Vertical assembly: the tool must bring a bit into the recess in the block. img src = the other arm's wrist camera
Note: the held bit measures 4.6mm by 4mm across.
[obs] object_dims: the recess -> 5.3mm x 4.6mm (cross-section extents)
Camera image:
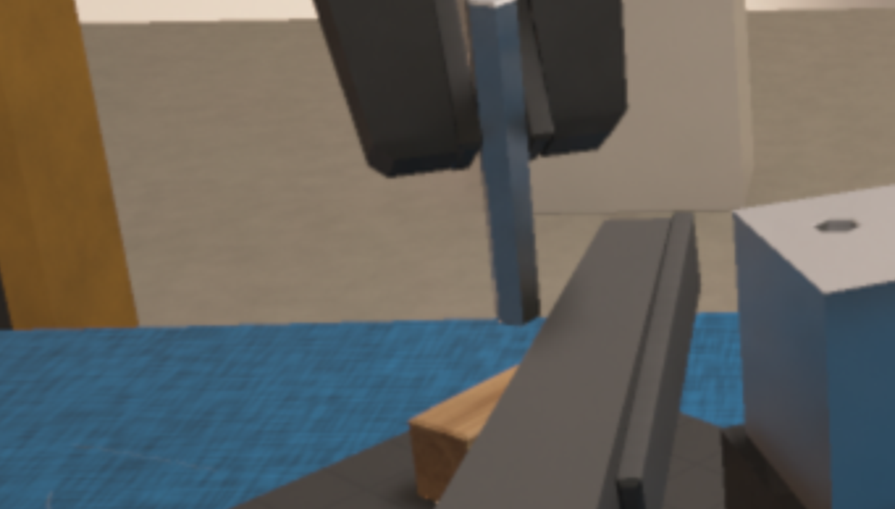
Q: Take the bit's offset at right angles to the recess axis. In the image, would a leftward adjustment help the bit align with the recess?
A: No
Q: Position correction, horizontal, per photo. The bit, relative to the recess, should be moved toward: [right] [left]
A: Right
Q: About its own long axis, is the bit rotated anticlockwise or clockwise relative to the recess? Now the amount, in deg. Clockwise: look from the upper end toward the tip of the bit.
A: 0°
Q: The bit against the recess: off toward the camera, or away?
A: toward the camera
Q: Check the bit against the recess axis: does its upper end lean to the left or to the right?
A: right
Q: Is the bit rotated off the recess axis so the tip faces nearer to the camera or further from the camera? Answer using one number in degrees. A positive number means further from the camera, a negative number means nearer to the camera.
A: 11
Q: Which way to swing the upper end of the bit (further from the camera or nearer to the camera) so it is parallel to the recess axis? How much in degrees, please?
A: further, 11°
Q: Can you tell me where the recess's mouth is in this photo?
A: (836,224)
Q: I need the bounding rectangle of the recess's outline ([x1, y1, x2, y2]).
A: [814, 217, 858, 231]
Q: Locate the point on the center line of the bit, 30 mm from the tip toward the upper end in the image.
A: (492,27)
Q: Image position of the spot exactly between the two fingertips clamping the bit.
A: (501,154)
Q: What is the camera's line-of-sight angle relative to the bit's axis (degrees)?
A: 57°
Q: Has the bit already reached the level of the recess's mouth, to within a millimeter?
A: yes
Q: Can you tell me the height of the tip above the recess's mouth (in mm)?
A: 0.5 mm
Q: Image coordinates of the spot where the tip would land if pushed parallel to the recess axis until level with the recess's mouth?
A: (518,320)
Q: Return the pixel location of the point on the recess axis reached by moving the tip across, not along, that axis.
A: (836,220)
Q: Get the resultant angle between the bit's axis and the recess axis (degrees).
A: 11°
